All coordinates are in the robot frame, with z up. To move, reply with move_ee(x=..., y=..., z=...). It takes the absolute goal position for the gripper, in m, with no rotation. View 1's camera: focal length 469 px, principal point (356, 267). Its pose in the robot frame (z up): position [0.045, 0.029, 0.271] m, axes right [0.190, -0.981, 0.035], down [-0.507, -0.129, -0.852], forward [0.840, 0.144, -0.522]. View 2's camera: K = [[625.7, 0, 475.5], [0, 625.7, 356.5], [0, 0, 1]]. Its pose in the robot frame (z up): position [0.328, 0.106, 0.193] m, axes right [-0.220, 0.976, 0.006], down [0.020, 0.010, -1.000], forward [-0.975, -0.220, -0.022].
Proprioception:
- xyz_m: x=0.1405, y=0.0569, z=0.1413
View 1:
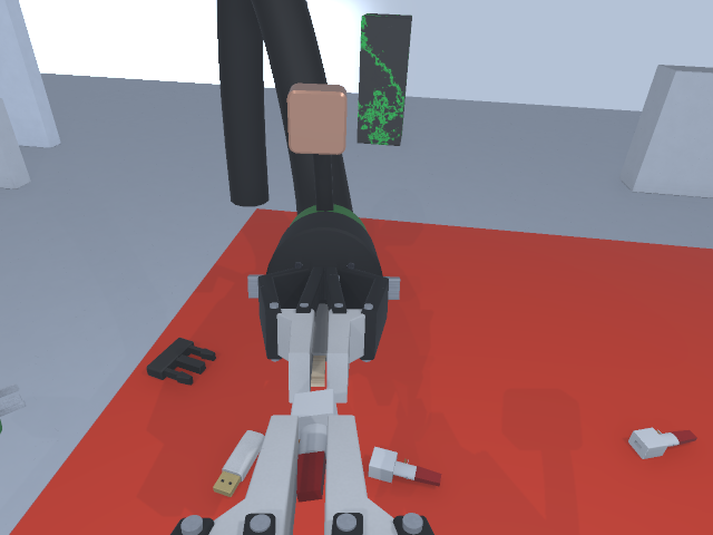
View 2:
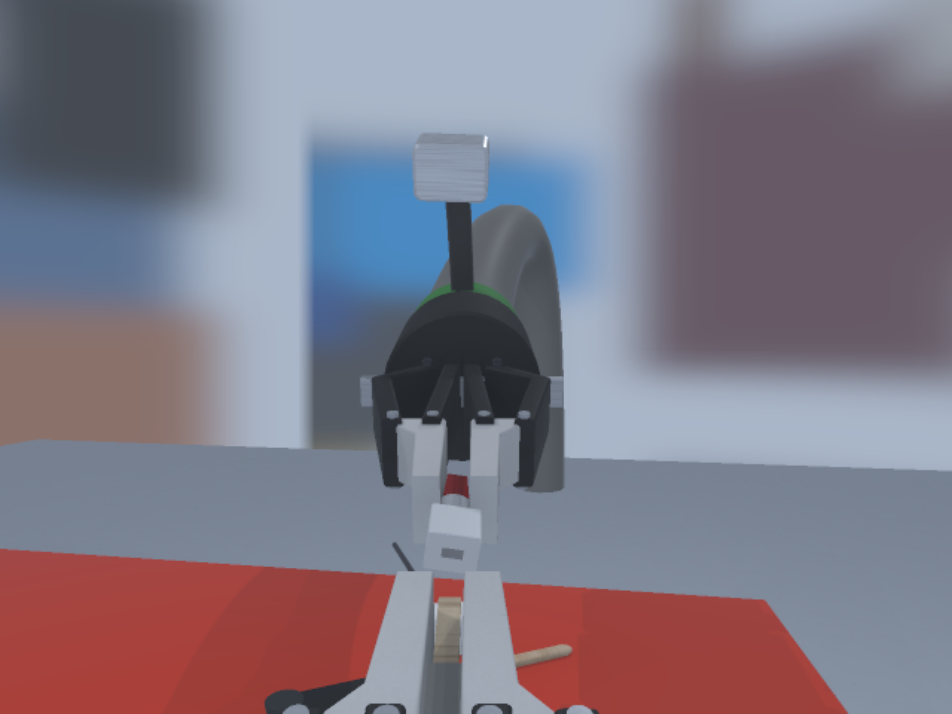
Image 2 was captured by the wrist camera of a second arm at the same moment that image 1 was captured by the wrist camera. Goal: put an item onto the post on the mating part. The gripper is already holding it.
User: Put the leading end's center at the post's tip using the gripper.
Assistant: move_ee(x=0.1569, y=0.0607, z=0.1350)

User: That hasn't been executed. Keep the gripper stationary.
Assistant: move_ee(x=0.1405, y=0.0569, z=0.1413)
